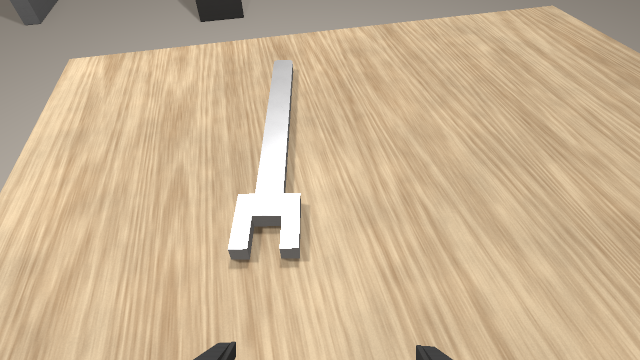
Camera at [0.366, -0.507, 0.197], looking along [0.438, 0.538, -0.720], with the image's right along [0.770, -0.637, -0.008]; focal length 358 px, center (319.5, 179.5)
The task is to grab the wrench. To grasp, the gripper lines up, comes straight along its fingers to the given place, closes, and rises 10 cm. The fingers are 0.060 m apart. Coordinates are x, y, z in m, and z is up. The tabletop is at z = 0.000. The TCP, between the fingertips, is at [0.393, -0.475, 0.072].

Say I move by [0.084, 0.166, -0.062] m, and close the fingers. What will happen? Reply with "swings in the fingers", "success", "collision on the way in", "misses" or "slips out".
success

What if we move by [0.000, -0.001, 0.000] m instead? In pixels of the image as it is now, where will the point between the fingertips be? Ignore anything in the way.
[328, 354]

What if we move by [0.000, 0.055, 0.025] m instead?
[229, 206]

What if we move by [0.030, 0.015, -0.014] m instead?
[356, 284]

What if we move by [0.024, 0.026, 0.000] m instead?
[329, 258]
